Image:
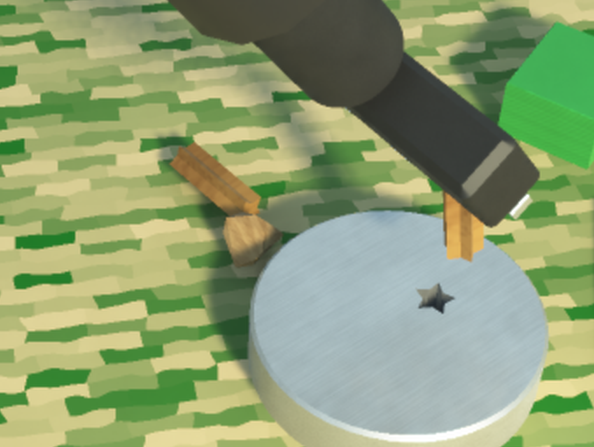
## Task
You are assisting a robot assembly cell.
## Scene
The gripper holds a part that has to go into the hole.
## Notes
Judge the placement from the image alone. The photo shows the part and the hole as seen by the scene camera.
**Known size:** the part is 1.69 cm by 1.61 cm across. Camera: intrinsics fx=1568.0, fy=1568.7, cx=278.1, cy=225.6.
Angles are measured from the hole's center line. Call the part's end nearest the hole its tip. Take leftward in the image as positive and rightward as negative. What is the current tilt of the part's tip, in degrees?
-9°
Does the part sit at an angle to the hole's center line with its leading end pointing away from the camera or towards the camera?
Towards
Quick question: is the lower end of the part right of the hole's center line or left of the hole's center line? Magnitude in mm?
Right, 8 mm
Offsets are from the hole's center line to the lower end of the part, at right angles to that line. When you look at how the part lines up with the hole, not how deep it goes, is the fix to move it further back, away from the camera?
Yes
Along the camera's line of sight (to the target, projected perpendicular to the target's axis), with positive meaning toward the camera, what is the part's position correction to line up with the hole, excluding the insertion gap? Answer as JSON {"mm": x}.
{"mm": -2}
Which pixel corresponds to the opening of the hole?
x=434, y=298
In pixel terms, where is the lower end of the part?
x=462, y=250
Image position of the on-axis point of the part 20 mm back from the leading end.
x=462, y=212
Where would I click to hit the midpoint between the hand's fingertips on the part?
x=468, y=185
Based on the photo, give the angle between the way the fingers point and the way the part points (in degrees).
36 deg
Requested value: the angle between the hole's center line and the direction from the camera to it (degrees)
41 deg
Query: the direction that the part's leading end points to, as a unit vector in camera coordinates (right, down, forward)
[0.08, 0.79, 0.61]
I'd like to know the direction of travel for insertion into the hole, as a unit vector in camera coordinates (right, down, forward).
[-0.04, 0.68, 0.73]
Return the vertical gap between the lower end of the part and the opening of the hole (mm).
36 mm
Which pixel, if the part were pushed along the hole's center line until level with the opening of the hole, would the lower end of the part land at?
x=452, y=305
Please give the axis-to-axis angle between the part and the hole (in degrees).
11 deg
